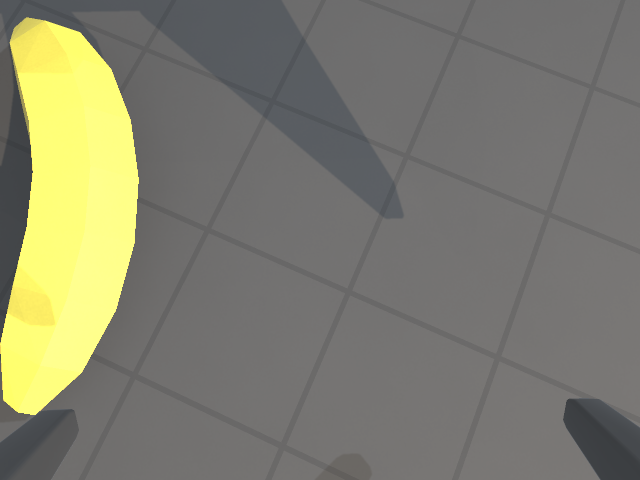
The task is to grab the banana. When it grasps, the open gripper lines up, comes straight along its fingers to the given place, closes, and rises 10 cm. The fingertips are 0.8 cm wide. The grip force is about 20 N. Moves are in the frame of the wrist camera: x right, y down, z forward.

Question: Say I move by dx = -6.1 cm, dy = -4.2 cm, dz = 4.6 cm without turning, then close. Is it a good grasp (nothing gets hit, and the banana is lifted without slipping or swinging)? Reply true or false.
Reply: true
